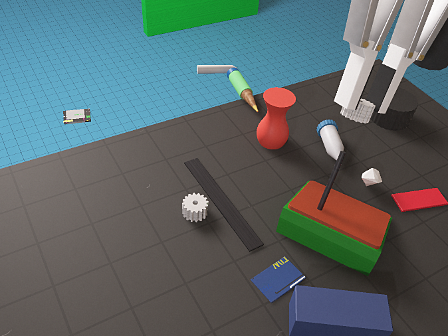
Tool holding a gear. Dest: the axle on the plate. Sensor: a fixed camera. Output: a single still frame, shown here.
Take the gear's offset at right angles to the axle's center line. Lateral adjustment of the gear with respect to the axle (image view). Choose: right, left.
Right

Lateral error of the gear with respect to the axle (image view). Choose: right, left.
Left
